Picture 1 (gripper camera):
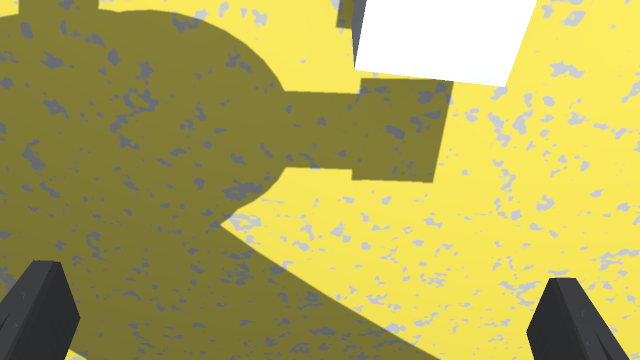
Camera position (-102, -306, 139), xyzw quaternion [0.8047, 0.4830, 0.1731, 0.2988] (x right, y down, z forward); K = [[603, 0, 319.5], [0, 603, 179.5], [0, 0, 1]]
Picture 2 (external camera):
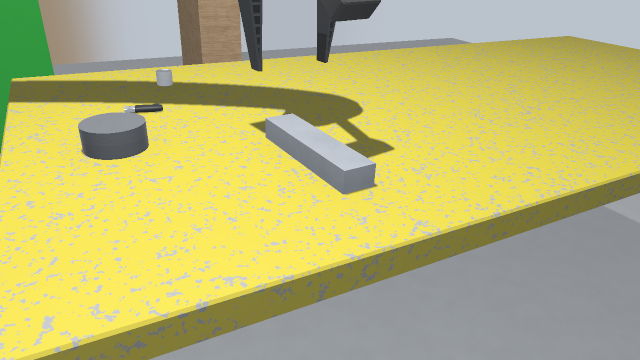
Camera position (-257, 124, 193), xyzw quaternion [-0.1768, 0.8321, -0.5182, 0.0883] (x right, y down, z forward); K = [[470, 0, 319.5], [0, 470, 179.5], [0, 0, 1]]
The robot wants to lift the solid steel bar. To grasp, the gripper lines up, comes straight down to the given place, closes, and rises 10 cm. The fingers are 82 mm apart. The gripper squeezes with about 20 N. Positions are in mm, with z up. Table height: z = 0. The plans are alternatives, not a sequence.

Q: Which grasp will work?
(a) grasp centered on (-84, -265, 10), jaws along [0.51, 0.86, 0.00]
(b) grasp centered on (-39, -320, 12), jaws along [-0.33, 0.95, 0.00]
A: (a)

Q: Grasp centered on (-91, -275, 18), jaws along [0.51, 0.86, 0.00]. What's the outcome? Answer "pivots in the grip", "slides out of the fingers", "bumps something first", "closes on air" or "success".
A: success

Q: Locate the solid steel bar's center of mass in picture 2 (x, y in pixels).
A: (314, 148)

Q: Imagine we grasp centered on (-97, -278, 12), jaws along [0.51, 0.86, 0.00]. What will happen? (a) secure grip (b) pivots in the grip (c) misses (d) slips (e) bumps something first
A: a

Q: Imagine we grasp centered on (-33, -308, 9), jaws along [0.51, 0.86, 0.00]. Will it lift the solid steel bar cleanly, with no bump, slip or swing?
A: No.

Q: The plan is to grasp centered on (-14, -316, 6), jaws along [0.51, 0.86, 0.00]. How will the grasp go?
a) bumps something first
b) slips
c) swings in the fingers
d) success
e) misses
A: e

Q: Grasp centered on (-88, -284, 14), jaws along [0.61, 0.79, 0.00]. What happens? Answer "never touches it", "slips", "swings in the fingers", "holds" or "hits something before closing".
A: holds

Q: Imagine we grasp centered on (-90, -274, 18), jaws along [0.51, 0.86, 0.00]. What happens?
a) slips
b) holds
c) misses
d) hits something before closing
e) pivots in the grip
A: b

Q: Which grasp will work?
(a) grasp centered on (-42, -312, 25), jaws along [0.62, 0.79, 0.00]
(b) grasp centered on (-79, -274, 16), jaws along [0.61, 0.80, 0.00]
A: (b)
